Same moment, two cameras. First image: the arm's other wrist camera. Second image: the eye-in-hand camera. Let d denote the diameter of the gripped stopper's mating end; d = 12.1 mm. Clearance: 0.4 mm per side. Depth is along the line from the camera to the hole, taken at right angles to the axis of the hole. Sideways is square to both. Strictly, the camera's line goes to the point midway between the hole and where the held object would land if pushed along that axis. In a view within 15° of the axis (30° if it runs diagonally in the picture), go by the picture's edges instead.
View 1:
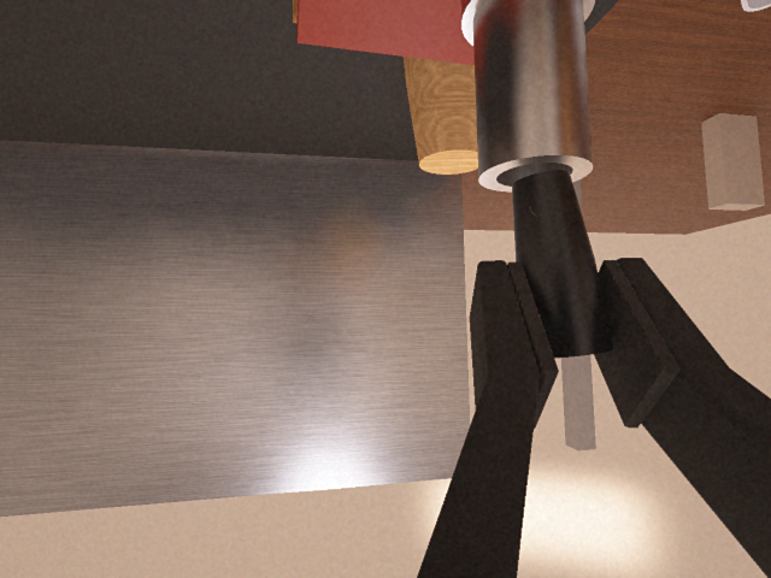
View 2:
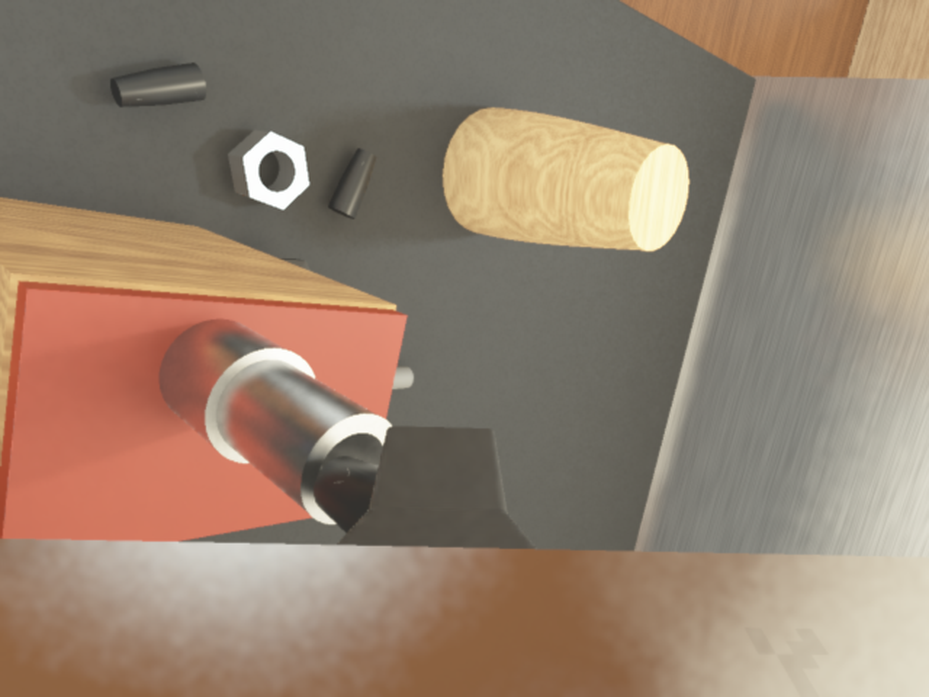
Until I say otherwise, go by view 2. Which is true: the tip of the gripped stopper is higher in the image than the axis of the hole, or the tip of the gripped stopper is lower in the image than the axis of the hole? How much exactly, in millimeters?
Lower, 3.1 mm
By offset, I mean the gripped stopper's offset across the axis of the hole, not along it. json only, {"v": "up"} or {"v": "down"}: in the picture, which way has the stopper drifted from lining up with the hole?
{"v": "down"}
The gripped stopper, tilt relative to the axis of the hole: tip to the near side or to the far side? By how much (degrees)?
Far side, 5°
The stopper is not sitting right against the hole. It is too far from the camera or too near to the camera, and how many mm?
Too near to the camera, by 2.4 mm.
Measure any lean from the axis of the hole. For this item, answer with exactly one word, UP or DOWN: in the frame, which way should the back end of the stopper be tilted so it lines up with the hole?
DOWN
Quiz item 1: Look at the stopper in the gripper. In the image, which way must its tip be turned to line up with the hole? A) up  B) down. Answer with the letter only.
A
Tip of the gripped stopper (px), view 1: (540, 180)
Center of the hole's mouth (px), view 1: (533, 175)
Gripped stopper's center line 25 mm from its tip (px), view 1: (565, 330)
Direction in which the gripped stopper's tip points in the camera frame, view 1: [-0.13, -0.99, 0.09]
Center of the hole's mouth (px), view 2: (353, 469)
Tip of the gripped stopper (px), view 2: (339, 484)
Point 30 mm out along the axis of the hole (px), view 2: (483, 562)
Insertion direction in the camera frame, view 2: [-0.68, -0.28, 0.68]
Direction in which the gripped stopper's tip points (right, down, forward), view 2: [-0.67, -0.18, 0.72]
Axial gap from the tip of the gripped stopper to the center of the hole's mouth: 2.1 mm
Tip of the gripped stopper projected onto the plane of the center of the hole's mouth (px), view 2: (332, 479)
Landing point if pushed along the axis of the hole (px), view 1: (539, 167)
